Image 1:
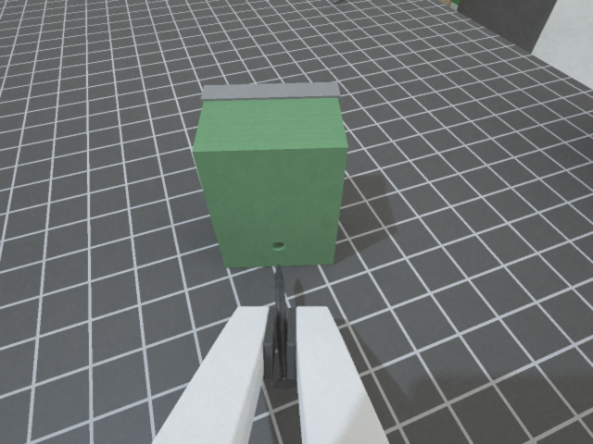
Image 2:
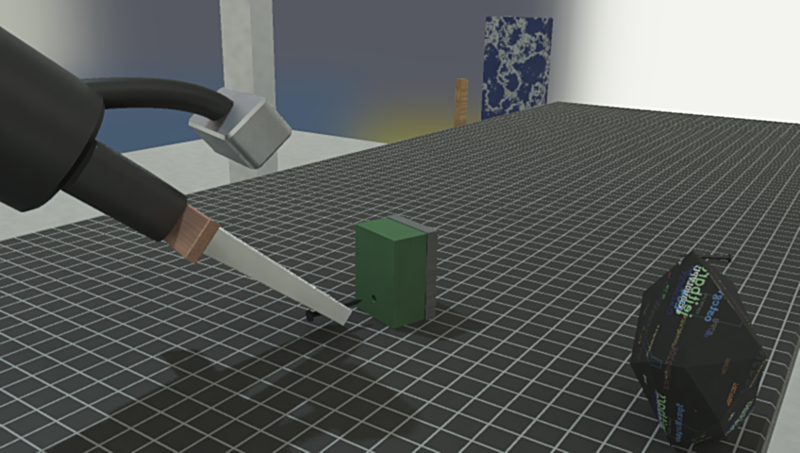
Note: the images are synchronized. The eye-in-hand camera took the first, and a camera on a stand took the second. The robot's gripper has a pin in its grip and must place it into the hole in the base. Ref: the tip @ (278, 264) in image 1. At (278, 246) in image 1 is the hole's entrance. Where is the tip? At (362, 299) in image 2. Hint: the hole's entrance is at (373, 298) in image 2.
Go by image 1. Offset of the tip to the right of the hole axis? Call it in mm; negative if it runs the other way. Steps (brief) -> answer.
Tip at (278, 264), hole at (278, 246)
Gap along the axis ≈ 8.4 mm
Pushed straight in, it lands at (278, 244)
Its miss has a component of 0.2 px to the left
Scale that way ≈ 2.84 px/mm
Offset = 0.2 / 2.84 = 0.1 mm
Answer: -0.1
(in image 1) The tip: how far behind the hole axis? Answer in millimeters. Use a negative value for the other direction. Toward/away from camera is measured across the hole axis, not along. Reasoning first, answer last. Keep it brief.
Image 1: tip at (278, 264), hole at (278, 246)
Image 2: tip at (362, 299), hole at (373, 298)
Let g be the gap along the axis, d the offset away from image 1's camera, and s the offset to the right in image 1
s ≈ -0.1 mm
In image 1 it looks 6.1 mm out along the axis: 0.81 g + 0.59 d = 6.1
In image 2 it looks -1.0 mm across the axis (down is positive): 0.87 d + 0.49 s = -1.0
Solving: g = 8.3 mm, d = -1.1 mm
Answer: -1.1
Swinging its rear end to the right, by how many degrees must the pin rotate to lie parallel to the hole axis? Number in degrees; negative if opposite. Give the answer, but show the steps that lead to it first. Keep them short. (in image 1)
Tip at (278, 264)
30 mm back along its center line: (283, 353)
If it were straight, that would be at (279, 353)
The difference has a component of 4.3 px to the right
At about 3.54 px/mm, that's 4.3 / 3.54 = 1.2 mm
Its rear end leans asin(1.2 / 30) = 2° that way, so its tip points to the left
Answer: -2
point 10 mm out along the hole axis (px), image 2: (360, 302)
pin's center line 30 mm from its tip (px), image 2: (321, 312)
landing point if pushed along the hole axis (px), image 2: (373, 296)
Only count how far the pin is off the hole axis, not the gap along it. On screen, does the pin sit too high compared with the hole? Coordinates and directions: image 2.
Yes
